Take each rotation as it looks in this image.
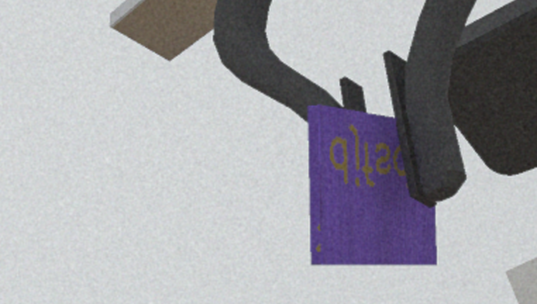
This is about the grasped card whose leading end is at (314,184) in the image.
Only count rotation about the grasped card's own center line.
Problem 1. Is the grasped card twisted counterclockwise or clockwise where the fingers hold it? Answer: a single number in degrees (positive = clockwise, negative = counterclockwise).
+22
